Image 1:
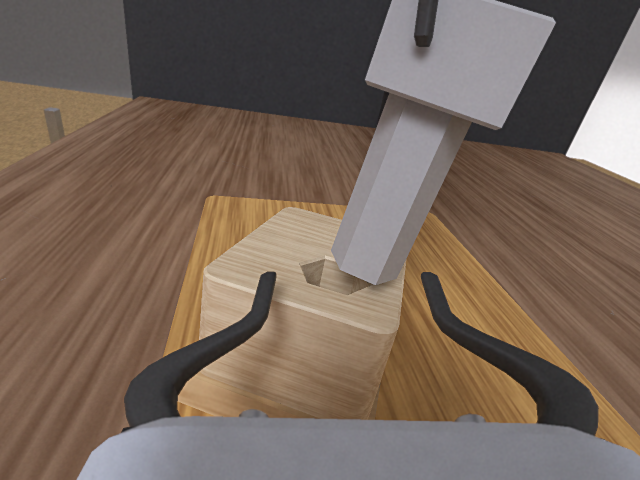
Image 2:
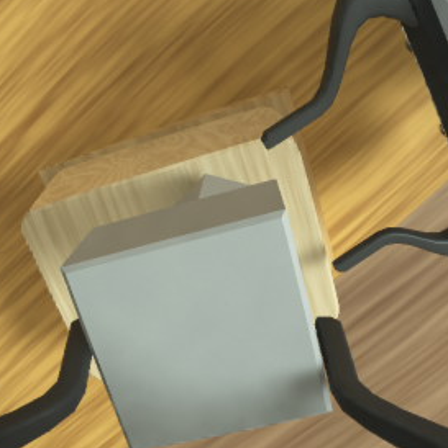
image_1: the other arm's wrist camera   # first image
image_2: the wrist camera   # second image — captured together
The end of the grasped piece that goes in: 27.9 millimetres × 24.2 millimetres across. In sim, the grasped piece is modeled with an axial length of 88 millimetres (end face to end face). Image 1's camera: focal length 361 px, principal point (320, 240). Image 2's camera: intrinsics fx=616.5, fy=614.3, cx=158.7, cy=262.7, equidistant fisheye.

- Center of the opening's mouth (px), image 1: (335, 273)
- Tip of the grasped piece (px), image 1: (363, 264)
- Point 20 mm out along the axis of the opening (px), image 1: (345, 228)
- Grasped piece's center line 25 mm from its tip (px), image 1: (387, 207)
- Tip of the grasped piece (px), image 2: (218, 216)
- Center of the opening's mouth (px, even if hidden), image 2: (228, 235)
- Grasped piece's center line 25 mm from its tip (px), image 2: (215, 240)
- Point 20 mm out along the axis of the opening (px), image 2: (229, 262)
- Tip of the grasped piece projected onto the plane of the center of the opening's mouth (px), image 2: (218, 208)
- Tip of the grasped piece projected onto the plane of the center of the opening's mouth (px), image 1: (359, 280)
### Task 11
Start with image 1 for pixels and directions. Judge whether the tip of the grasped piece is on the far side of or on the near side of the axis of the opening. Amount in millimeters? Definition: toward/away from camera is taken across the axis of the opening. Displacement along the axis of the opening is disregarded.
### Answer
0 mm
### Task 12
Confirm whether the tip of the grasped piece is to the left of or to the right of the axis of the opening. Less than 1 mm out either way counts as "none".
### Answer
Right
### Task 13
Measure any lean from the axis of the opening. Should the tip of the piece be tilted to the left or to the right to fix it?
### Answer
The tip should be tilted to the right.
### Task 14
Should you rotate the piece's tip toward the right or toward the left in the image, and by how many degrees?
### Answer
Toward the right, 7°
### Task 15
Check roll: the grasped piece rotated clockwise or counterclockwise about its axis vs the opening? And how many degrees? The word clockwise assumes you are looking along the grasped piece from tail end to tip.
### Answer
Clockwise, 1 degree
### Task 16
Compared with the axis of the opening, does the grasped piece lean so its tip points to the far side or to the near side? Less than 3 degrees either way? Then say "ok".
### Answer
ok
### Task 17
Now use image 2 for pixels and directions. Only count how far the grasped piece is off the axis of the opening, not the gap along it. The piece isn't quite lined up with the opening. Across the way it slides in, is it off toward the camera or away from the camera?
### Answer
toward
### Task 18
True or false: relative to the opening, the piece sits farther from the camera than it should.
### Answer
False
